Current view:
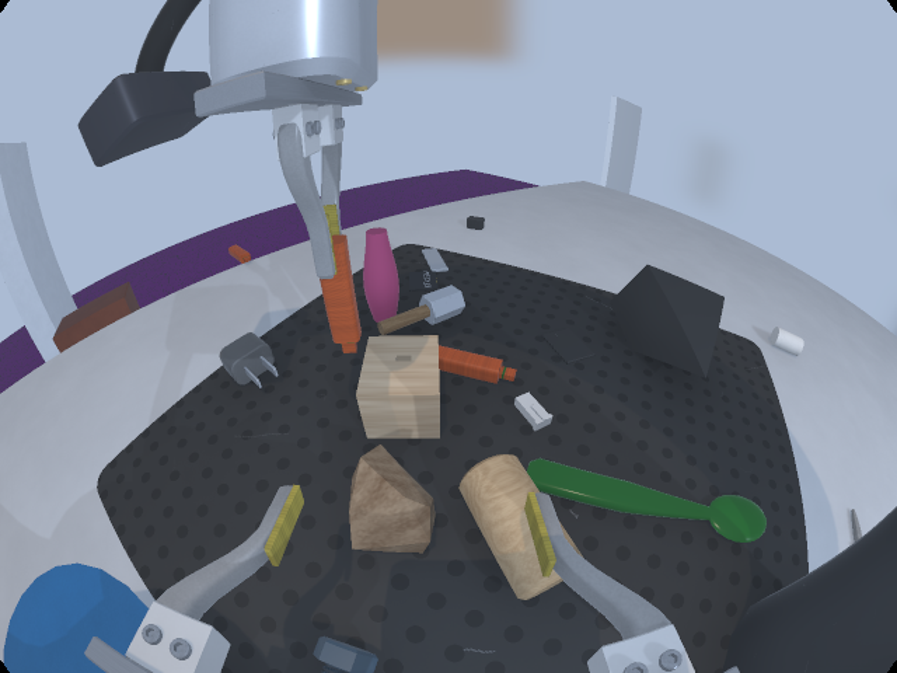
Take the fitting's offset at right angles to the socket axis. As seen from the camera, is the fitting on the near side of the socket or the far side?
far
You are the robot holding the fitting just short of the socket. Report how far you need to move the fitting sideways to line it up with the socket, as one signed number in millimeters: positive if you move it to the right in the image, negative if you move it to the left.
+25.3 mm
